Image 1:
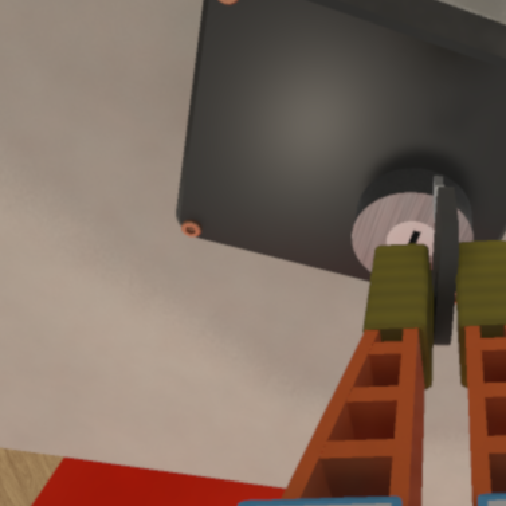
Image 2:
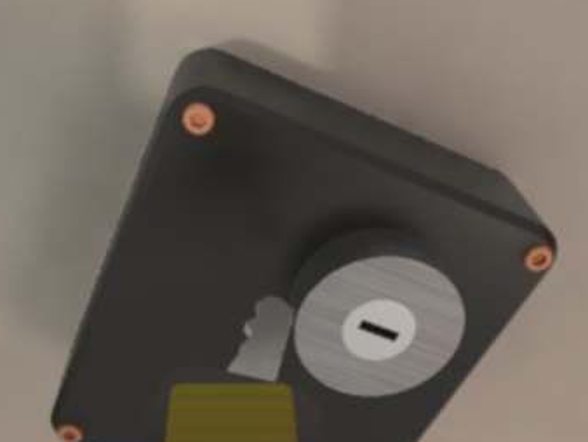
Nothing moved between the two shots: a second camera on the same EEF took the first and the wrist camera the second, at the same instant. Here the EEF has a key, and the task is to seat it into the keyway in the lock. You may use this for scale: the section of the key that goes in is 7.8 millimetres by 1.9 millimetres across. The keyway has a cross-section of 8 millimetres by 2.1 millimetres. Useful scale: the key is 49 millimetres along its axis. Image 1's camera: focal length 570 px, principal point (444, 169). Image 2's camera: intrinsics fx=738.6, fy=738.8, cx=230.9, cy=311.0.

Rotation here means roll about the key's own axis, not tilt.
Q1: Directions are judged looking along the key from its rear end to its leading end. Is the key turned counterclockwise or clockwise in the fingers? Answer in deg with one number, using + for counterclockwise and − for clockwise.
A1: -7

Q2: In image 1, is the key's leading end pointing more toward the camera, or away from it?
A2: Away

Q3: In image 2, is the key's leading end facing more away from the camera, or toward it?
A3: Away
